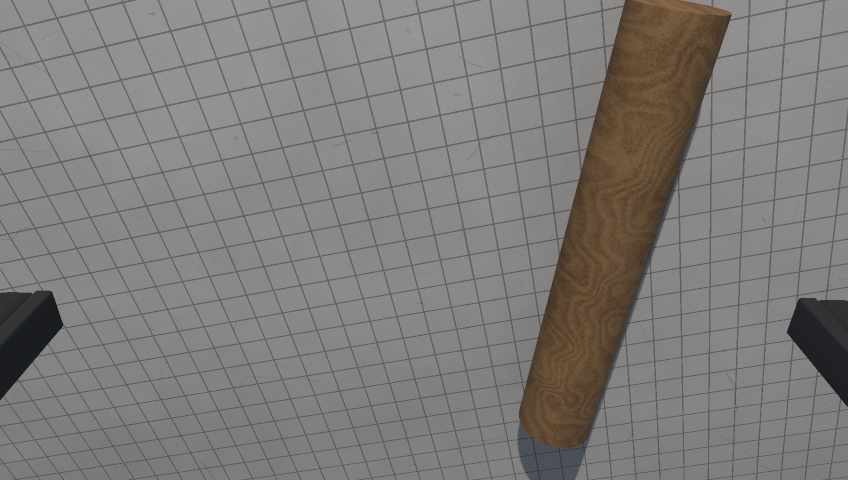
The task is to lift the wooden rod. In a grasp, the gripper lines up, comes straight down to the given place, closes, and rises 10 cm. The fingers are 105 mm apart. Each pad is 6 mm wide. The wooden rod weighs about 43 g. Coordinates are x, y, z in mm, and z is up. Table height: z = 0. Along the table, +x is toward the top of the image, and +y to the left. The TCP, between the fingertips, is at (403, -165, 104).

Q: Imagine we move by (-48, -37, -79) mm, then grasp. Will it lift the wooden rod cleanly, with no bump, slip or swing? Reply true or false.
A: false

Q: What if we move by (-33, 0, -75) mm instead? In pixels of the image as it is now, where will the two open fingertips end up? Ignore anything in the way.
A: (235, 249) and (617, 253)
